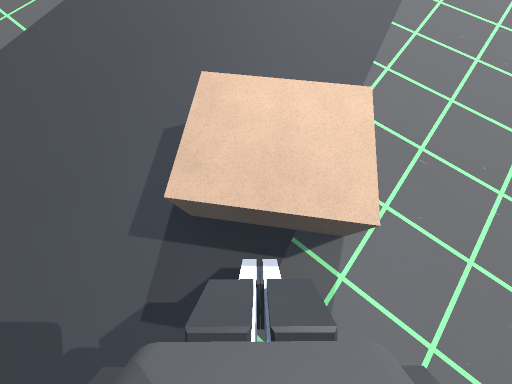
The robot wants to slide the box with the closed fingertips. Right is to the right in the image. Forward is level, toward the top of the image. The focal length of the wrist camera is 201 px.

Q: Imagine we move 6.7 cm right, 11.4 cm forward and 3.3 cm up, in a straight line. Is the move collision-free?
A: No

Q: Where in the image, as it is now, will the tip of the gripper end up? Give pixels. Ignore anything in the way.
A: [369, 77]

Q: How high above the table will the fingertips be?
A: 4.5 cm

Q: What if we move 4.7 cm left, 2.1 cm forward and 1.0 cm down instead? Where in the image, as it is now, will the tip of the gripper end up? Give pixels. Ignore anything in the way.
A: [188, 240]
